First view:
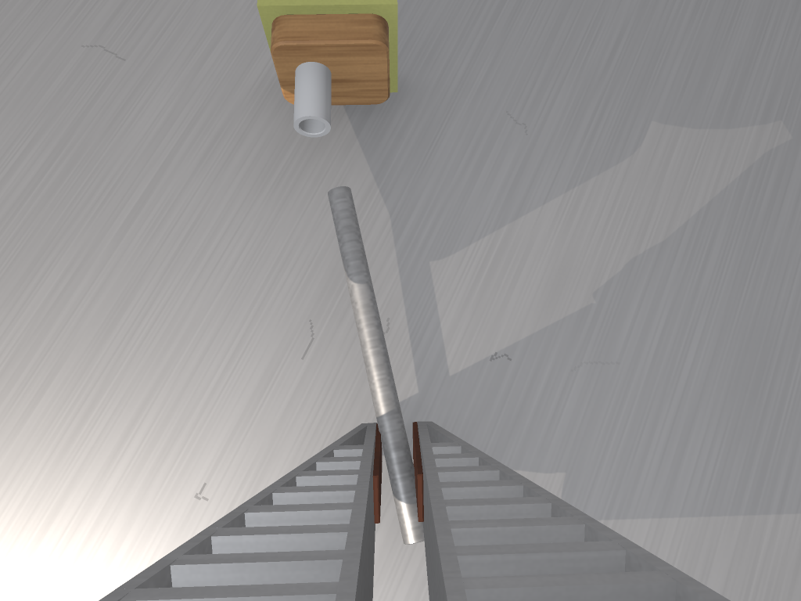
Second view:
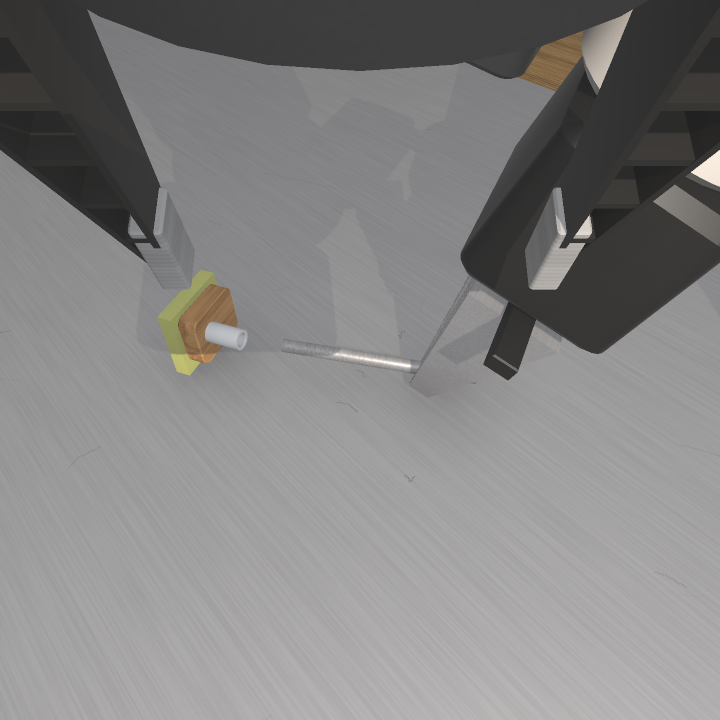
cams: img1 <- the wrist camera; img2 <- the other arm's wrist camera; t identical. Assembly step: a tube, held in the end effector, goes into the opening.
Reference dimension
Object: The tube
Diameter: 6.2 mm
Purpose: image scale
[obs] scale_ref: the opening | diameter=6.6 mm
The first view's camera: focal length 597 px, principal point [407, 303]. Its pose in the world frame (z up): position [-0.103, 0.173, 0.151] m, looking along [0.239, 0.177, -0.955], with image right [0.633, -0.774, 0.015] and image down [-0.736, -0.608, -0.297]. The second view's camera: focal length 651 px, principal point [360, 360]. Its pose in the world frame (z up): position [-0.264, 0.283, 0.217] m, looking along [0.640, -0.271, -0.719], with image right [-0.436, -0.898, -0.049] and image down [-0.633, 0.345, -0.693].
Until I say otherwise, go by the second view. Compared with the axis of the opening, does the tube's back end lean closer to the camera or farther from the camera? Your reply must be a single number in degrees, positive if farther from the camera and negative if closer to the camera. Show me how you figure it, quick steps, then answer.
If it were straight, the tube would be seen about 65° from end-on
It's seen about 76° from end-on
Its back end leans 76 - 65 = 11° farther from the camera, so its tip points closer to the camera
Final answer: 11
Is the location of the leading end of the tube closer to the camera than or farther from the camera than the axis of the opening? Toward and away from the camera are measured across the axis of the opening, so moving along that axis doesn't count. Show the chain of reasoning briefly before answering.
The second view: tip at [283, 345], opening at [242, 340]
The first view: tip at [339, 191], opening at [312, 126]
Let g be the gap along the axis, d the offset away from the second view's camera, and s the offset downward in the second view
s ≈ -2.8 mm
In the second view it looks 18.5 mm out along the axis: 0.88 g + 0.47 d = 18.5
In the first view it looks 7.3 mm across the axis (right is positive): 0.75 d - 0.66 s = 7.3
Solving: g = 17.1 mm, d = 7.3 mm
Final answer: Farther
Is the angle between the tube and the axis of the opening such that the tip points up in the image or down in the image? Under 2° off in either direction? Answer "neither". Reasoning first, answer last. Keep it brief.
Tip at [283, 345]
50 mm back along its center line: [391, 363]
If it were straight, that would be at [385, 373]
The difference has a component of 12.0 px up in the image
At about 2.28 px/mm, that's 12.0 / 2.28 = 5.3 mm
Its back end leans asin(5.3 / 50) = 6° that way, so its tip points down in the image
Final answer: Down
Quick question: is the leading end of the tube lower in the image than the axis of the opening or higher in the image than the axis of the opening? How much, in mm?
Higher, 2.8 mm
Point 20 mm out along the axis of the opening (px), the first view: [310, 195]
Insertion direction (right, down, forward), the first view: [-0.03, -0.95, 0.30]
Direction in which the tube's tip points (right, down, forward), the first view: [-0.23, -0.95, 0.21]
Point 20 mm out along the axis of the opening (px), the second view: [280, 351]
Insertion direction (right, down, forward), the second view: [-0.92, -0.25, 0.31]
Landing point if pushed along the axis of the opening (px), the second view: [250, 336]
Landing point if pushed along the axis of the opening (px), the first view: [339, 134]
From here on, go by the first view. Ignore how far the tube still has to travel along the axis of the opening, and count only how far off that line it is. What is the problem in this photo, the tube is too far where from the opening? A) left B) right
B
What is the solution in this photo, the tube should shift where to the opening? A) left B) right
A
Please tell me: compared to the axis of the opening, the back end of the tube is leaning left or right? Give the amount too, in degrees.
Right, 12°
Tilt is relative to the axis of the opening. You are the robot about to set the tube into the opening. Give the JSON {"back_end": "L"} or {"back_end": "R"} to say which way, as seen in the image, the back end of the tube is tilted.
{"back_end": "R"}
